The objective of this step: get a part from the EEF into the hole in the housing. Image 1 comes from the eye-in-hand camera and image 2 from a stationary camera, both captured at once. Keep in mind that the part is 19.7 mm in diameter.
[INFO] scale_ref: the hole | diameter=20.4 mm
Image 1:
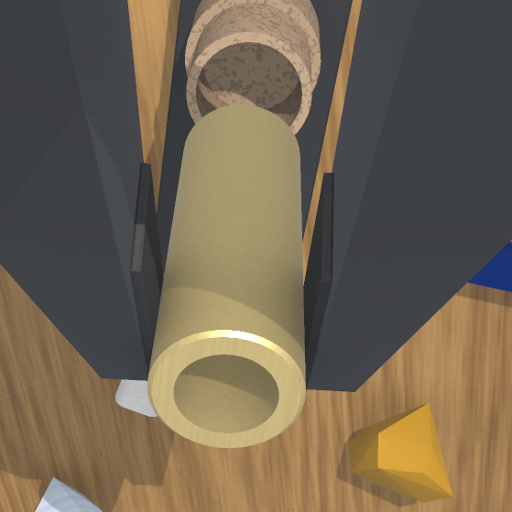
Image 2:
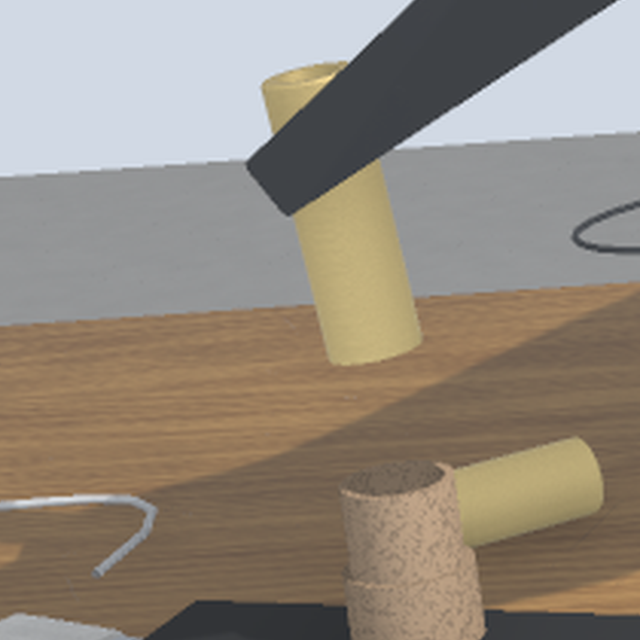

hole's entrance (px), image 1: (248, 95)
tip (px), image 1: (241, 158)
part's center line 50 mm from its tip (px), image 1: (229, 347)
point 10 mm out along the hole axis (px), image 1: (246, 114)
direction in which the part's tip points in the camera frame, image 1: [0.04, -0.64, 0.77]
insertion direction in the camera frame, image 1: [0.06, -0.57, 0.82]
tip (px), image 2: (375, 349)
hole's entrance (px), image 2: (396, 479)
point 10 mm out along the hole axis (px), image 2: (389, 434)
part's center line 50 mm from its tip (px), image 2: (319, 117)
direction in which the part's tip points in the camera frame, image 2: [0.17, 0.94, 0.30]
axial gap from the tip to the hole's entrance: 29 mm
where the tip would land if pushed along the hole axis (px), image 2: (394, 479)
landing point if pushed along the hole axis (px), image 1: (248, 96)

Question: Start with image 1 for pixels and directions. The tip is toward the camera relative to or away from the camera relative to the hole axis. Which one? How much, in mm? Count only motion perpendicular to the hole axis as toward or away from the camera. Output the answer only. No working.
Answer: 0 mm

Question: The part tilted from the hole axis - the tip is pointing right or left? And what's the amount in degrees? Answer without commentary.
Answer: left, 1 deg

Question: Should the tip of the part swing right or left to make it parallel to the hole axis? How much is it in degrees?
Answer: right, 1 deg

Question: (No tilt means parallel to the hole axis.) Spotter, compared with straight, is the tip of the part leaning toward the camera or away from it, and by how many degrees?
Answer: Toward the camera, 5°

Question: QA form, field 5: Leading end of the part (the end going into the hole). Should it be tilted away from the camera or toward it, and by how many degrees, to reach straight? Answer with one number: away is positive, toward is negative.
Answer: 5°
